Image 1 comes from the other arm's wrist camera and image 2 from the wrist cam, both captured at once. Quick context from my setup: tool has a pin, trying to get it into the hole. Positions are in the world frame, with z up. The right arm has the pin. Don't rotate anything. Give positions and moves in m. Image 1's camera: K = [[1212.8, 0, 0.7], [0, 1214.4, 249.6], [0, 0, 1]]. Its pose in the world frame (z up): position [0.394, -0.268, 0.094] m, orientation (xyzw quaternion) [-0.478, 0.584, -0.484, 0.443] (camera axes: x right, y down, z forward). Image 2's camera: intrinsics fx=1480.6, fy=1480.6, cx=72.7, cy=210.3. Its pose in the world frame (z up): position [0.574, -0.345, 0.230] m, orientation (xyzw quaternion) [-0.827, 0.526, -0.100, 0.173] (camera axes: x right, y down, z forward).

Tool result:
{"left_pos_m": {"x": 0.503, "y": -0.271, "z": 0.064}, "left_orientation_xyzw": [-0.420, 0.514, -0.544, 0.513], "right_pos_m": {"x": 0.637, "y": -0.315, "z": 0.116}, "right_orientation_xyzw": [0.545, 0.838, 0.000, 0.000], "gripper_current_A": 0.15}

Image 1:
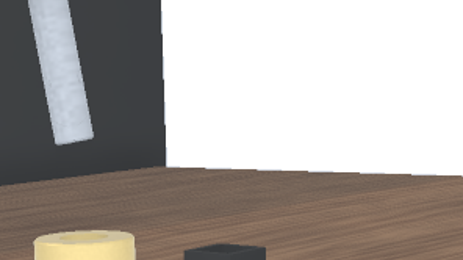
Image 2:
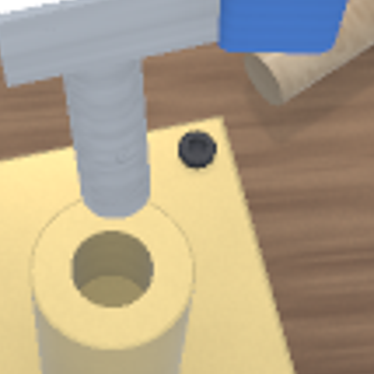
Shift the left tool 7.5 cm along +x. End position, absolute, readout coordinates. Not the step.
{"x": 0.578, "y": -0.271, "z": 0.064}
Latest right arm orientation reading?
[0.545, 0.838, 0.000, 0.000]
